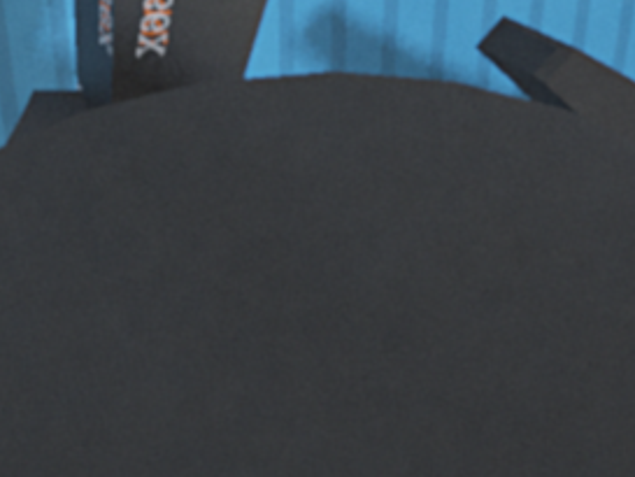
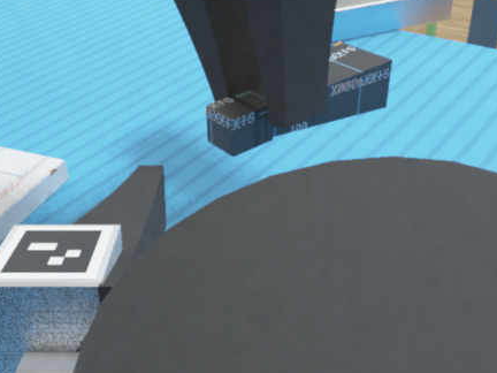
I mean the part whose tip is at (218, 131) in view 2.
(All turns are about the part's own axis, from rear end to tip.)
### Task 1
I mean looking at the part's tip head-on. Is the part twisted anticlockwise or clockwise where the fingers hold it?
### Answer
clockwise
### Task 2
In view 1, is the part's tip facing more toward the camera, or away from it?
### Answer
away
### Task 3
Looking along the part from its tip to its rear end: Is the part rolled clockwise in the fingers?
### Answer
yes
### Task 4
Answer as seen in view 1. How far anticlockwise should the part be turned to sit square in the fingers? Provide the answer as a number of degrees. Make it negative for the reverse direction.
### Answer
-16
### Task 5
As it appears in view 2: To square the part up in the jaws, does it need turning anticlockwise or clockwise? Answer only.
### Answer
anticlockwise
